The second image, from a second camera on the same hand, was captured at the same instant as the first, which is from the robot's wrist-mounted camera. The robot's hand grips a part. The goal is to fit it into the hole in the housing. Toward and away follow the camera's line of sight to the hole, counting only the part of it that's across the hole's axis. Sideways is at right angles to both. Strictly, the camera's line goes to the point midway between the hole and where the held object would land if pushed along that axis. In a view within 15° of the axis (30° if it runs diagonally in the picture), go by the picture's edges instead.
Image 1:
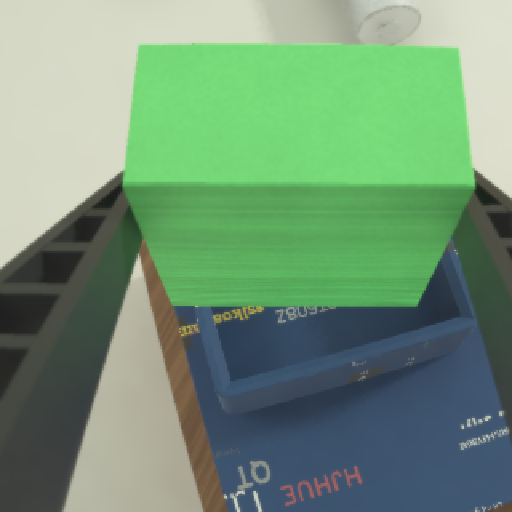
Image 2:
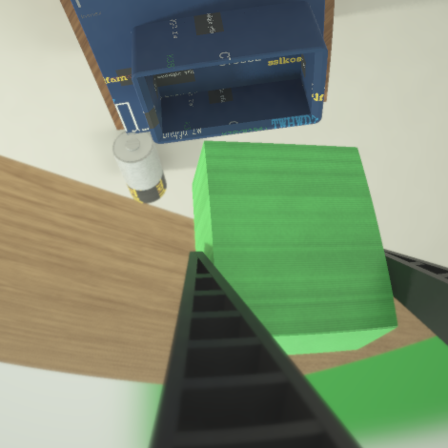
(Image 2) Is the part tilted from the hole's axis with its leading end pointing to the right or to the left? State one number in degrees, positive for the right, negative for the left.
0

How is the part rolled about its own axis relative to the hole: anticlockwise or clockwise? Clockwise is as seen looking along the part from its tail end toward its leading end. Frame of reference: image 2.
Clockwise
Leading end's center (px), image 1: [294, 251]
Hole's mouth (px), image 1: [329, 284]
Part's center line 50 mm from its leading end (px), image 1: [299, 121]
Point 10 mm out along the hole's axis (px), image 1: [331, 269]
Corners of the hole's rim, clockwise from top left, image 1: [197, 254], [419, 196], [462, 313], [230, 379]
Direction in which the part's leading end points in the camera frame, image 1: [-0.04, 0.42, 0.91]
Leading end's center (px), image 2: [273, 165]
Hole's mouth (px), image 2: [234, 100]
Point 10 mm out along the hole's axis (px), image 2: [238, 124]
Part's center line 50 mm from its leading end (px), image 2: [297, 334]
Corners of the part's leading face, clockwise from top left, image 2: [203, 139], [357, 146], [329, 187], [191, 183]
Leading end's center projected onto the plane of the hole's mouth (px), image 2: [260, 96]
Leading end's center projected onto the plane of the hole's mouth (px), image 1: [292, 294]

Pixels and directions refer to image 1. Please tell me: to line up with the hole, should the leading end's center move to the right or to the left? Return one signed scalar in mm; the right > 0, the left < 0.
+7.9

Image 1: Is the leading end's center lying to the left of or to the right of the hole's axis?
Left
